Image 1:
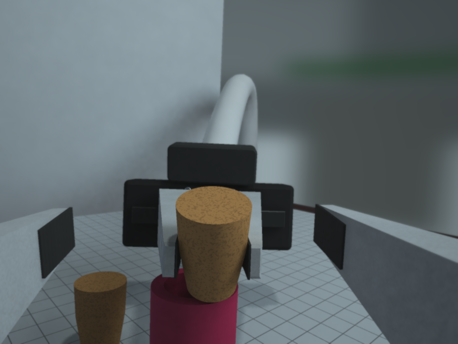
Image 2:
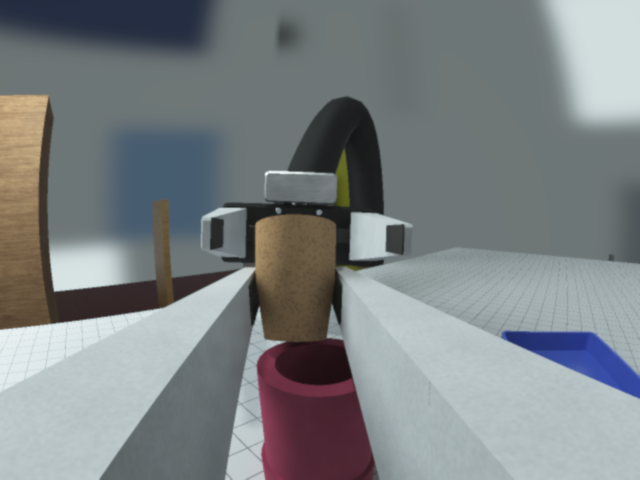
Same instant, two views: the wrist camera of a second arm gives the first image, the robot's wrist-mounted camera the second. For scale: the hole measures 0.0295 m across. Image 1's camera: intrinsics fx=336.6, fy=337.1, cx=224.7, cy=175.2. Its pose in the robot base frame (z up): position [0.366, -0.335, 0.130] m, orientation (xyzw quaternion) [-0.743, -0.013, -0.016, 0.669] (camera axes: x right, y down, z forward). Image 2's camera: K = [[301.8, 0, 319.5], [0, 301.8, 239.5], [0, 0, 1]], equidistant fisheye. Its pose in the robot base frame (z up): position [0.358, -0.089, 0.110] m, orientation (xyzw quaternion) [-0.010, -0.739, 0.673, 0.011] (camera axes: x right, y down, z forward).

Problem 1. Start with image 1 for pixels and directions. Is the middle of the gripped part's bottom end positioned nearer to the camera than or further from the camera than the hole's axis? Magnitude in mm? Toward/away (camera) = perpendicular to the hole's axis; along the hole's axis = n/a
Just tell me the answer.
Nearer, 9.8 mm
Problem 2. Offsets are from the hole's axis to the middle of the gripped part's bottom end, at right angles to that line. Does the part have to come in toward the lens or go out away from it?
out
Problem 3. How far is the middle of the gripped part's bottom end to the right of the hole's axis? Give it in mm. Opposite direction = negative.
7.7
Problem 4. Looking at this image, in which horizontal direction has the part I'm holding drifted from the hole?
To the right.
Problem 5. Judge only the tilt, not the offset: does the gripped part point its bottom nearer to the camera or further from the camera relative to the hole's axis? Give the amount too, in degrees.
Further, 19°
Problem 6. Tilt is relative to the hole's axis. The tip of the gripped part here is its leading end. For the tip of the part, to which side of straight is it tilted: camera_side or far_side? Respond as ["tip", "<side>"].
["tip", "far_side"]
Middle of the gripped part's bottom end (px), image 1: (211, 283)
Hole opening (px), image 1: (195, 283)
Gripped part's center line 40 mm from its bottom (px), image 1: (213, 206)
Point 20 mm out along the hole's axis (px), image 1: (196, 243)
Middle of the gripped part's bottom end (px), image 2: (295, 338)
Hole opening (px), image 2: (318, 362)
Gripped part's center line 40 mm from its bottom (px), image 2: (295, 230)
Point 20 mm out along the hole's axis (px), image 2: (318, 306)
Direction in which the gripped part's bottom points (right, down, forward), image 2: [0.01, 0.97, -0.23]
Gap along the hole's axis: 4.6 mm
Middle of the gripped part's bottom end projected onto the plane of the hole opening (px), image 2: (295, 349)
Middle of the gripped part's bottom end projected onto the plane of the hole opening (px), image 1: (211, 293)
